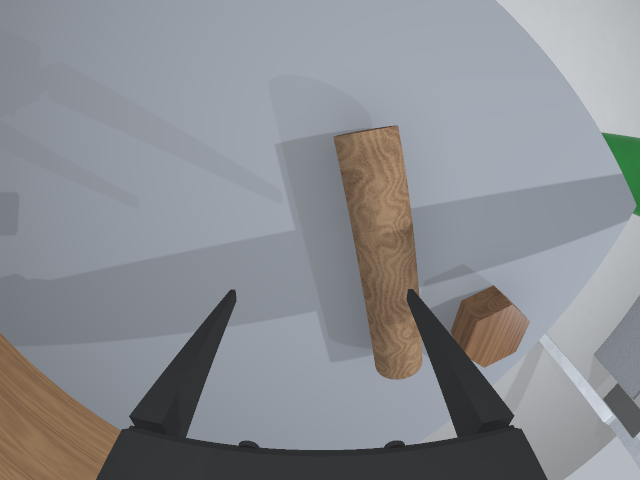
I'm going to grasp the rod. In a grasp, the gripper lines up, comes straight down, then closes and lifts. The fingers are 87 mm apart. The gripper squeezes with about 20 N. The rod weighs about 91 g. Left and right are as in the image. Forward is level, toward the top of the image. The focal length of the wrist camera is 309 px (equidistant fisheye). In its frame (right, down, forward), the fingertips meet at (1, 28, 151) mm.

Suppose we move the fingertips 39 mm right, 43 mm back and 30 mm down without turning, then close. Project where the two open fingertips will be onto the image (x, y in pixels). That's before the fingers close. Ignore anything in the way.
(314, 328) and (442, 323)

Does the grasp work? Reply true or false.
true
